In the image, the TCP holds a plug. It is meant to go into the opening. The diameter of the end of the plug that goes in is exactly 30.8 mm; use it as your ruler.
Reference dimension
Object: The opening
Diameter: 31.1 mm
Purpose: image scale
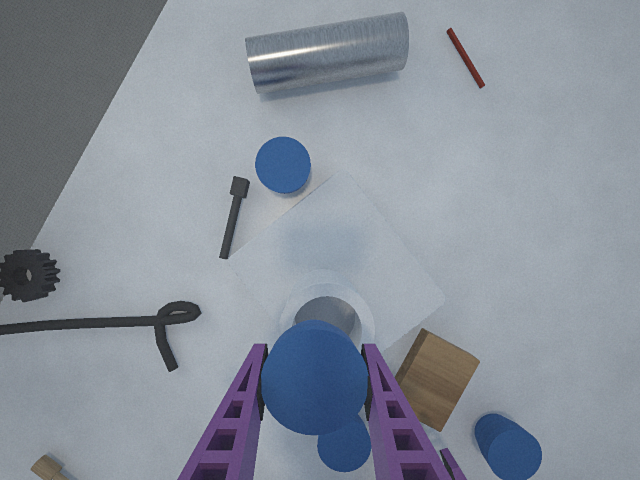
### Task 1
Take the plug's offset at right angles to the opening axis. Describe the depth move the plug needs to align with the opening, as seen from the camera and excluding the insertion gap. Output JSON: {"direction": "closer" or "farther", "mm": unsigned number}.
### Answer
{"direction": "closer", "mm": 1}
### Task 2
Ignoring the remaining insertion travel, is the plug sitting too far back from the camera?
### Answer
Yes.
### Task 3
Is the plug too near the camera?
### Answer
No
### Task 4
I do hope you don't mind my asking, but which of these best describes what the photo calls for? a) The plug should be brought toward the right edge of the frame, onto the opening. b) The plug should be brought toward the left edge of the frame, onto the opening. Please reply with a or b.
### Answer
a
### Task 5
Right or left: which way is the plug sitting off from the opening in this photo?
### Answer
left
